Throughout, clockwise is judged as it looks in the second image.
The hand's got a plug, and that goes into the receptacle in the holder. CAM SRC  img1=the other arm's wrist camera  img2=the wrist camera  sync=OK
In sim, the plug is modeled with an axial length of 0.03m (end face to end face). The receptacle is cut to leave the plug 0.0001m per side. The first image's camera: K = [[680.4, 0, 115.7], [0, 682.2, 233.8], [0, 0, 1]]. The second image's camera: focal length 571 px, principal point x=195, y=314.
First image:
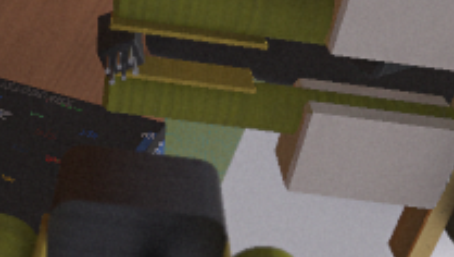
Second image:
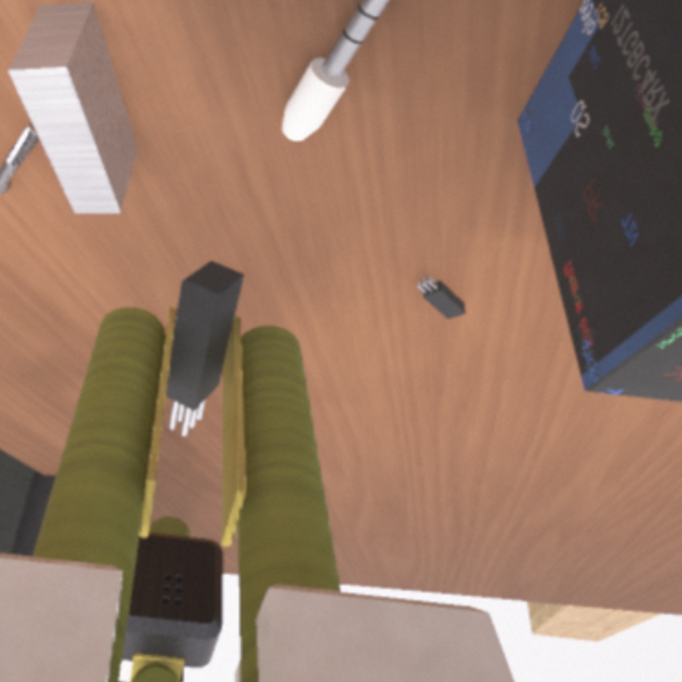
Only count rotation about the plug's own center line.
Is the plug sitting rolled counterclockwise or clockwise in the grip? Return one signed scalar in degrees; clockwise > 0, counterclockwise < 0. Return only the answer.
29
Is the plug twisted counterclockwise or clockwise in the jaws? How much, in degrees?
Clockwise, 29°
